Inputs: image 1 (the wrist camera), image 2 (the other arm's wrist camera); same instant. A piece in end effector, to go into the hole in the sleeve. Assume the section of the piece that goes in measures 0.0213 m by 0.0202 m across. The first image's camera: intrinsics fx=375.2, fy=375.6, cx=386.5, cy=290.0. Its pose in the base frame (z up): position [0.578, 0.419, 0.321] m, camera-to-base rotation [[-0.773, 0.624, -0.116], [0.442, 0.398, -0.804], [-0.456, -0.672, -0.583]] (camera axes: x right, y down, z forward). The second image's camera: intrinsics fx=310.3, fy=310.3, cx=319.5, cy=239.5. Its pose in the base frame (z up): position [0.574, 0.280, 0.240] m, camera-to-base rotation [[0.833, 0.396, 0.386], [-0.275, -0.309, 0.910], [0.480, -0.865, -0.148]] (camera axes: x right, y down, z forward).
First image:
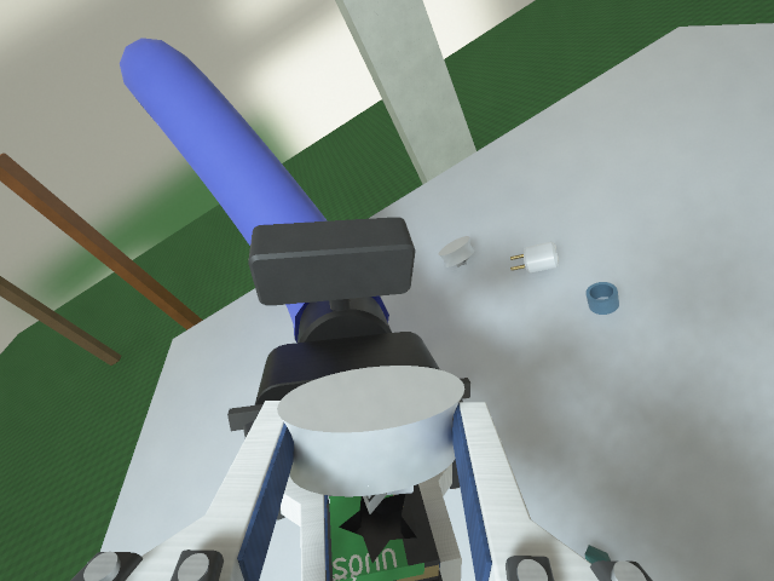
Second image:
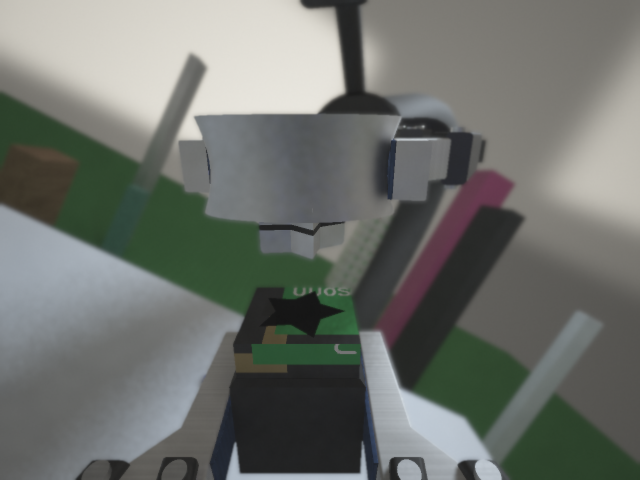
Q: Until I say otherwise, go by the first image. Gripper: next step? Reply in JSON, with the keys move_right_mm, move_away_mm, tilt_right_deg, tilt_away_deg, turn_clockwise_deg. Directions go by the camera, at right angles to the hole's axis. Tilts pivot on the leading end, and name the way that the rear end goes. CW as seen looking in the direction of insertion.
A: {"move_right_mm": 0.4, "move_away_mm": 0.3, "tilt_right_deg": 0, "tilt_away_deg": 0, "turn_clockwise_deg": 0}
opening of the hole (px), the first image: (379, 519)
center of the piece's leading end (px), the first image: (376, 478)
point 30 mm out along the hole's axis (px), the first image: (377, 450)
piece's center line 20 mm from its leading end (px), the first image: (374, 426)
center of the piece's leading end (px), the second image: (300, 244)
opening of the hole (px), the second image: (300, 311)
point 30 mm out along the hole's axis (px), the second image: (298, 203)
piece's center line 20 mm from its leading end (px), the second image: (299, 164)
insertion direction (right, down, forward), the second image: [0.00, 0.95, 0.32]
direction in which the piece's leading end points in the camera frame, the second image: [0.00, 0.95, 0.32]
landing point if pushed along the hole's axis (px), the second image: (302, 310)
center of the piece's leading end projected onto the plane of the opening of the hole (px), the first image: (378, 520)
